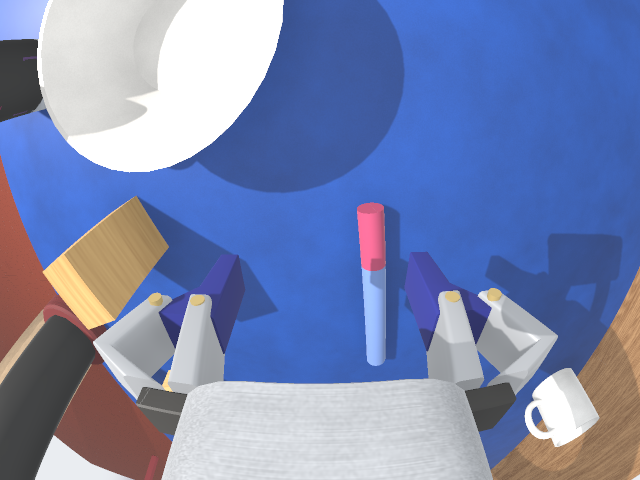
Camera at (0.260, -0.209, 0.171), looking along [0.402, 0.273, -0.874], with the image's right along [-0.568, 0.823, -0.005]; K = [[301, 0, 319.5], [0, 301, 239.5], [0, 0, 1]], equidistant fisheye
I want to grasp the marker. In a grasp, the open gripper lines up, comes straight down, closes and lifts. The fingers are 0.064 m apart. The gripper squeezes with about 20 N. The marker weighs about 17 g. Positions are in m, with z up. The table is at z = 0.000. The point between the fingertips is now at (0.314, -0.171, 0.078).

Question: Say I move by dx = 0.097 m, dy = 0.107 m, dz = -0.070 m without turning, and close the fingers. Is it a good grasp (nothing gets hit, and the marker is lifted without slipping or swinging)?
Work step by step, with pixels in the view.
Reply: Open fingertips: (323, 359) and (397, 355)
Their height above the table: 0.008 m
Way in: clear.
The fingers overlap it by 0.008 m from their tips.
Width at the pads: 0.015 m
Once gripped, the pads press on it head-on.
Weight: about 17 g
Center of mass: (374, 298), 0.067 m horizontally from the middle of where it's gripped
The pads can hold that.
Answer: Yes.

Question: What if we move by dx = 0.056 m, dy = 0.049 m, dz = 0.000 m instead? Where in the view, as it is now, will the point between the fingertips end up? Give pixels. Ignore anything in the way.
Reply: (338, 383)

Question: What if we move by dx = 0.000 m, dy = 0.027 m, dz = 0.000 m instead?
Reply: (377, 302)
